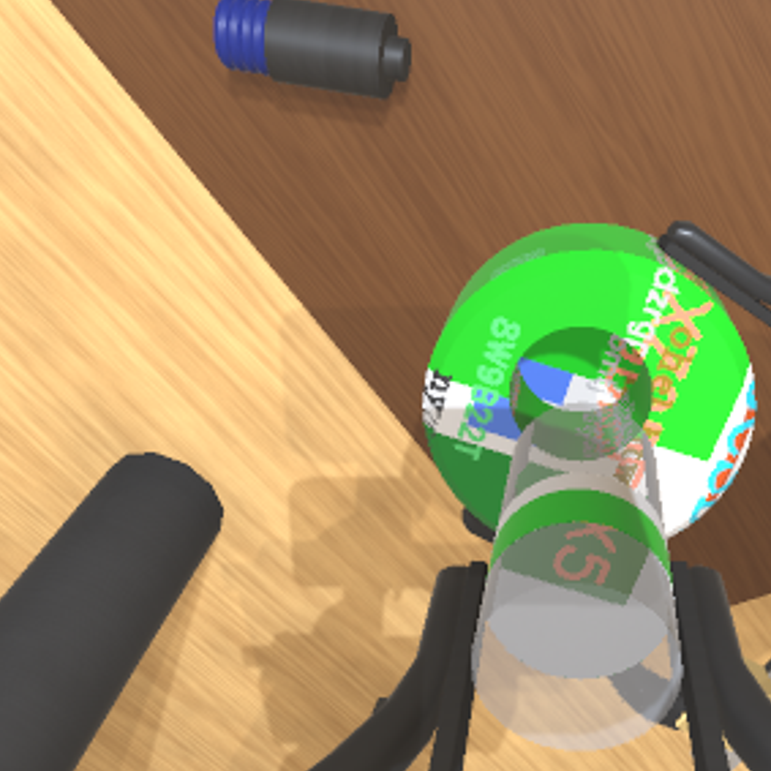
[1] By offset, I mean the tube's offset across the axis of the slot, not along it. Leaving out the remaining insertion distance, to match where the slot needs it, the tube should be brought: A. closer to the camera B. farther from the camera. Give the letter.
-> A
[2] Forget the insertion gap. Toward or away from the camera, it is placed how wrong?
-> Too far away from the camera
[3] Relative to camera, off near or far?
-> Far
